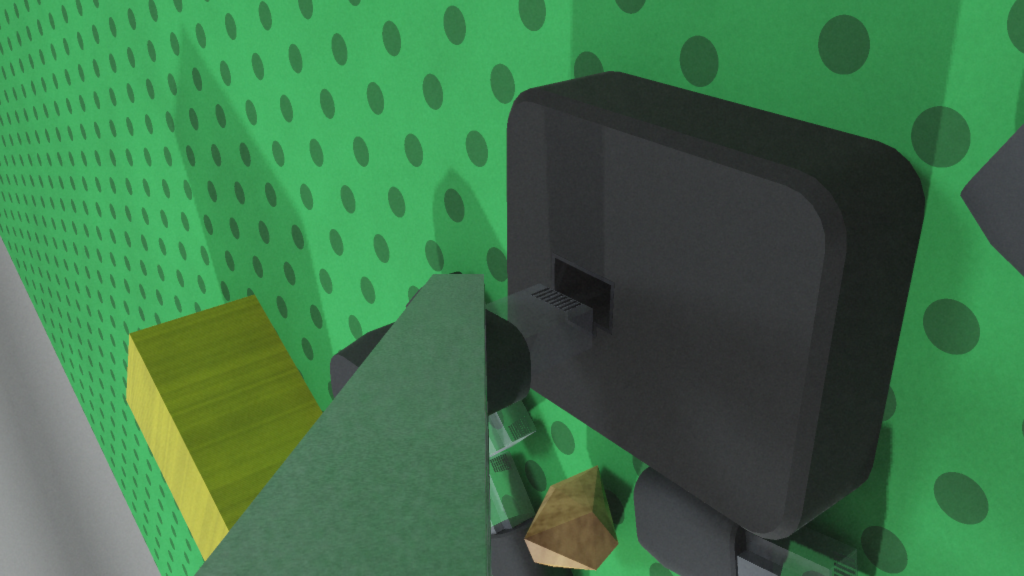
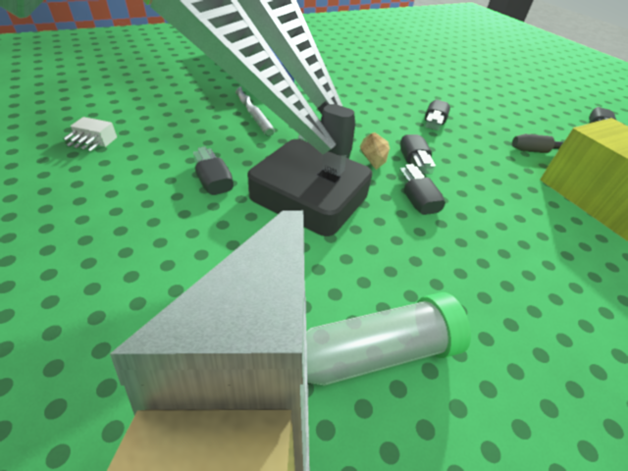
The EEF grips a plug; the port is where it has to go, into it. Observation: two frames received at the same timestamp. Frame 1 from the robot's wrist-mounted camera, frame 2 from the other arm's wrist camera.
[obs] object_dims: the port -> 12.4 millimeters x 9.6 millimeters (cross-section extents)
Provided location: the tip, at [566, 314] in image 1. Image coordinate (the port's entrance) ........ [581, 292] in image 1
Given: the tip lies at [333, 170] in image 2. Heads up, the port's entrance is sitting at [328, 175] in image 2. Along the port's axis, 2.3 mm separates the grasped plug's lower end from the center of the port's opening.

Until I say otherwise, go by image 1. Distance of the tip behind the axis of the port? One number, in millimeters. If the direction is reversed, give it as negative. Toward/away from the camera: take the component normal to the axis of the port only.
2.5
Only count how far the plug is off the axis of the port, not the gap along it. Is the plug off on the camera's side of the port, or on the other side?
the other side
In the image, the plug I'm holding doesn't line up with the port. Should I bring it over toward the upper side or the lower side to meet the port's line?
upper
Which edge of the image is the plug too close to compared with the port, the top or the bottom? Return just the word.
bottom
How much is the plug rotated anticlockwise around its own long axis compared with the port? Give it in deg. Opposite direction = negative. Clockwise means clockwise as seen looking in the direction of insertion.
0.6
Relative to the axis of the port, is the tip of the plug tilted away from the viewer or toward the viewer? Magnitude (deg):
Away, 1.8 deg
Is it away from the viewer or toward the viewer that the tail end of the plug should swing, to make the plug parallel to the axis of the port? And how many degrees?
Away, 1.8 deg
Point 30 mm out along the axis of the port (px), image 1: [416, 357]
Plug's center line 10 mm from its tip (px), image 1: [517, 335]
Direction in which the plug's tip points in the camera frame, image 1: [0.76, -0.29, 0.59]
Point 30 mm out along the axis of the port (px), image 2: [335, 129]
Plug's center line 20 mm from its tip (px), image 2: [336, 139]
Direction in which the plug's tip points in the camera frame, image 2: [-0.04, 0.71, 0.70]
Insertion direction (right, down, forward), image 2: [-0.08, 0.70, 0.71]
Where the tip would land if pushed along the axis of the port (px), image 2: [332, 173]
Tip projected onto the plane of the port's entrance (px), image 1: [577, 309]
